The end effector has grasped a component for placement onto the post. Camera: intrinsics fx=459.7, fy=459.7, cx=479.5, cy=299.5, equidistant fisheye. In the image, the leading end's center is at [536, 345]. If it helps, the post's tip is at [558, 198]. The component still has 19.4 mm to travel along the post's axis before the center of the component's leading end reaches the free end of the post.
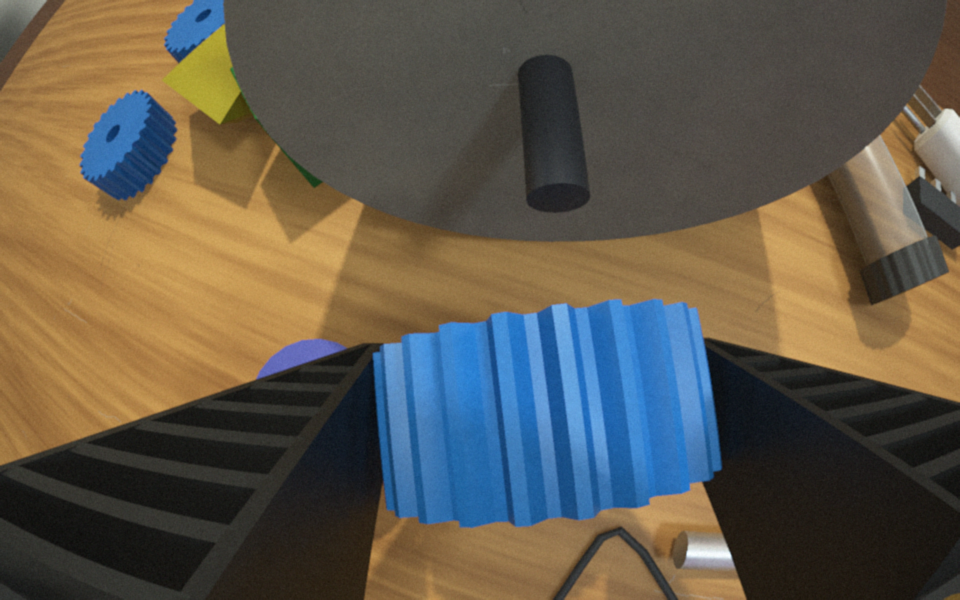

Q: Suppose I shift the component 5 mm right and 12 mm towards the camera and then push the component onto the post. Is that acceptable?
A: Not yet. Tilt the component's tail end 5° left, pivoting on its leading end. Then make that move, and guide it straight on.
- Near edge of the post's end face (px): [558, 183]
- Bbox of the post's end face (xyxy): [526, 183, 590, 212]
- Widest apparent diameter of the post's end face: 64 px
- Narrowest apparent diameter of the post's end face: 29 px
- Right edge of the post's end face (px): [590, 197]
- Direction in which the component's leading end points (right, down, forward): [-0.11, -0.96, 0.26]
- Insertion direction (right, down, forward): [-0.01, -0.97, 0.26]
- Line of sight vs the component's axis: 81°
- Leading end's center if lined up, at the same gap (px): [567, 329]
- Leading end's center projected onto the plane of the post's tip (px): [531, 232]
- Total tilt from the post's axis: 6°
